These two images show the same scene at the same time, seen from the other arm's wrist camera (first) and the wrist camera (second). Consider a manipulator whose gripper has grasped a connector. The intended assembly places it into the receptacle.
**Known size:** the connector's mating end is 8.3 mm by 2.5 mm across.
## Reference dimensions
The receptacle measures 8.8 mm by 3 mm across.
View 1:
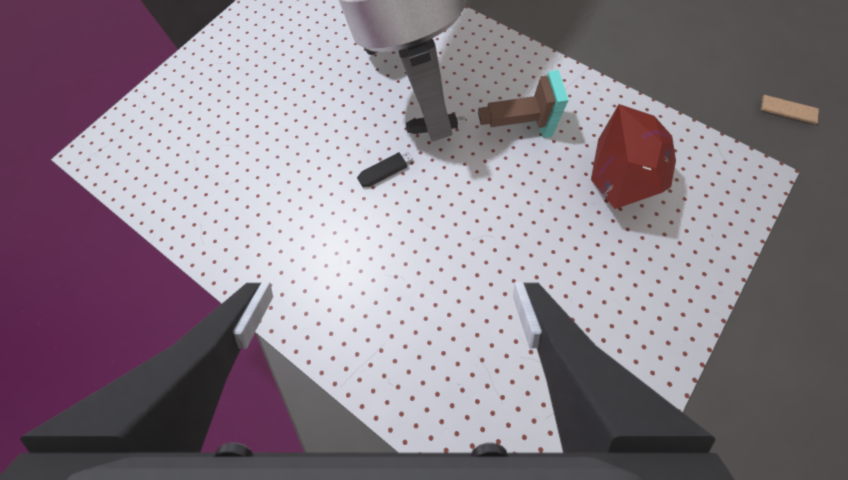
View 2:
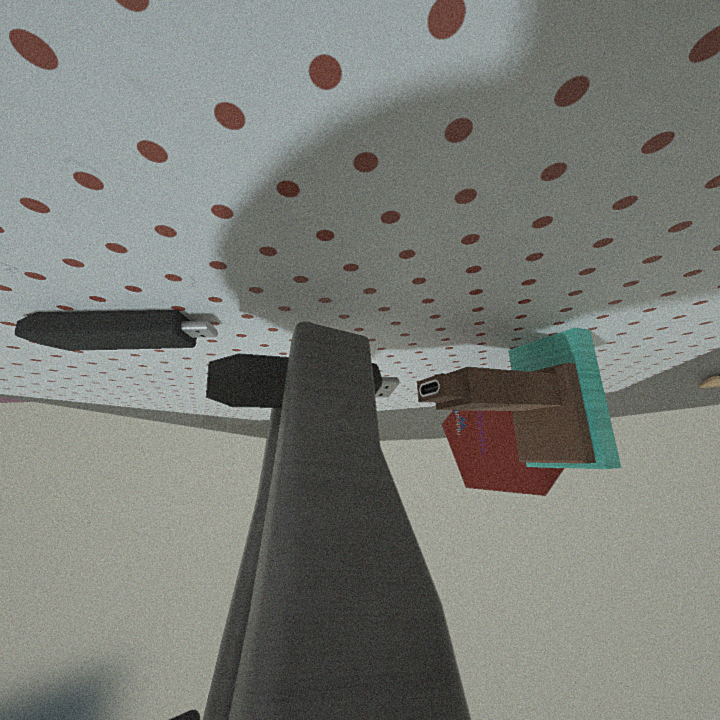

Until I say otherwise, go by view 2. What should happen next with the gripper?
Turn the connector 23.8° clockwise, as seen from its rear end. Shift the connector 0.7 mm closer to the camera. Then guide it straight in.
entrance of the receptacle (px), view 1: (479, 116)
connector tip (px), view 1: (465, 119)
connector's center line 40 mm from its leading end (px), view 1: (416, 126)
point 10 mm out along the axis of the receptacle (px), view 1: (467, 118)
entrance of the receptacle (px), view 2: (429, 388)
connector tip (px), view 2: (393, 387)
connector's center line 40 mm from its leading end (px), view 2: (244, 381)
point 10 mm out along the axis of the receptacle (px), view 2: (400, 387)
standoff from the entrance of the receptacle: 11.9 mm
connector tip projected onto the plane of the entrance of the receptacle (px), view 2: (427, 389)
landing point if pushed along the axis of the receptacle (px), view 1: (479, 117)

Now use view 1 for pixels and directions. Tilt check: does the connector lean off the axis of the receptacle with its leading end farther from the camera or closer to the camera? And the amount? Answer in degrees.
farther, 0.2°
